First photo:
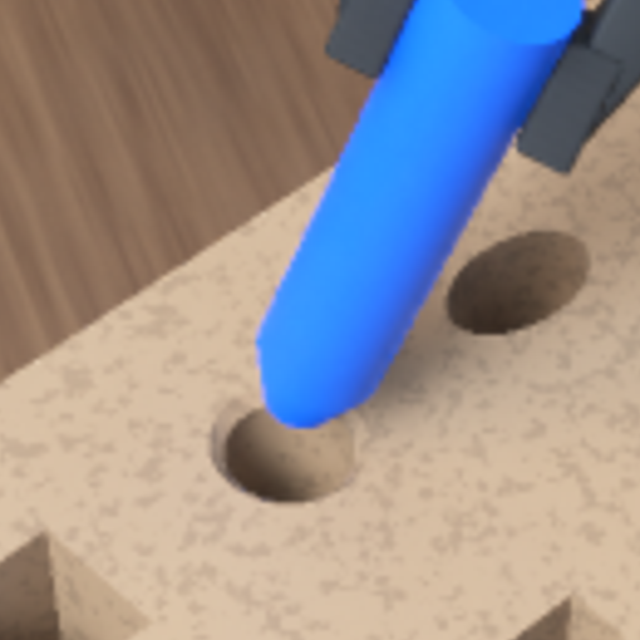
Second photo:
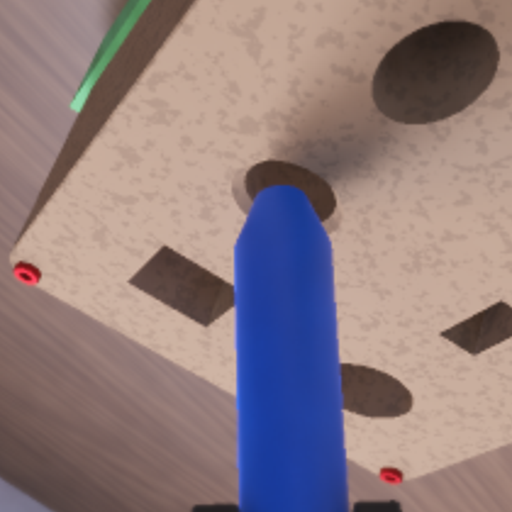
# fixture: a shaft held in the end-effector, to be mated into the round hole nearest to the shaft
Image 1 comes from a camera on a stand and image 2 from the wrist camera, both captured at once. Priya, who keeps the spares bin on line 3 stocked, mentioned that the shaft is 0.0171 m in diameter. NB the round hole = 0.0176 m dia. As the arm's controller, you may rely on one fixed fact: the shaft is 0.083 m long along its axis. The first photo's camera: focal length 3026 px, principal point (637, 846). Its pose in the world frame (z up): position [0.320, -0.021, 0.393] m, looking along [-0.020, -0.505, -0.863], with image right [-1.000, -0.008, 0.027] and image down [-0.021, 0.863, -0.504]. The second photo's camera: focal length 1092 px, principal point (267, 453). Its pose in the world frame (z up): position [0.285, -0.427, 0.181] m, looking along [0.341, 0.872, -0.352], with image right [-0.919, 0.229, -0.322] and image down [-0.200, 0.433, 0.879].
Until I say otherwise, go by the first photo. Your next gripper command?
Tilt the shaft's tail end 17 deg left and 6 deg away from the camera, pivoting on its tip. Shift the shaft 1.3 mm left and 4.2 mm toward the camera. Then push it straight in.
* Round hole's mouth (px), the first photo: (289, 442)
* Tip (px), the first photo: (297, 399)
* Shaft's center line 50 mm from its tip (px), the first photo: (417, 166)
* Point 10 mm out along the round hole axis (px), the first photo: (287, 392)
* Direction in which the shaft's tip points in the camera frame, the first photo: [-0.38, 0.44, 0.81]
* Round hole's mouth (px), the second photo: (287, 201)
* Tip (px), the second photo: (280, 202)
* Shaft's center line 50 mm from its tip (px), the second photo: (292, 457)
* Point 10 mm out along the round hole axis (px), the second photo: (271, 244)
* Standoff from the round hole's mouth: 3.9 mm
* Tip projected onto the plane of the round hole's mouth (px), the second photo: (287, 185)
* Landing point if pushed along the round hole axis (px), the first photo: (298, 418)

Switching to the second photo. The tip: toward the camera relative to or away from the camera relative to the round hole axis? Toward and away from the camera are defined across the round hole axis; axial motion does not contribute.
Toward

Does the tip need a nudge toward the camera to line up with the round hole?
No
